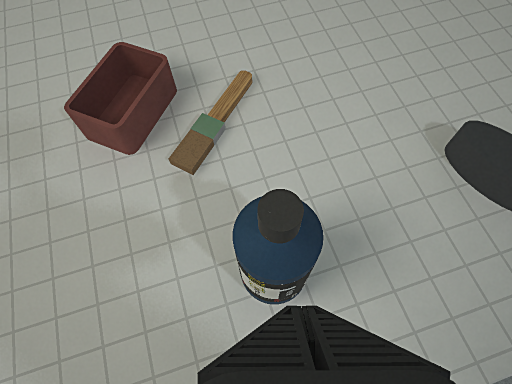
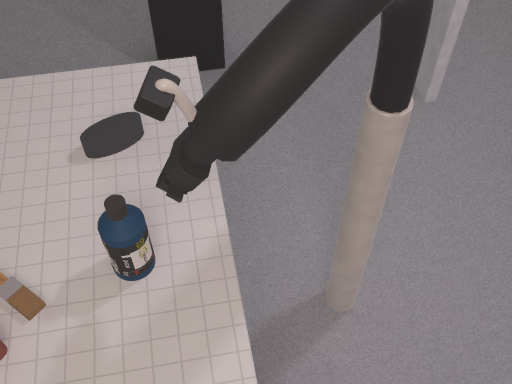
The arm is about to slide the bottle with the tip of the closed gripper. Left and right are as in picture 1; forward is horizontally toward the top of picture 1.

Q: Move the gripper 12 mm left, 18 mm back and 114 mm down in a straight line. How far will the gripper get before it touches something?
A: All the way
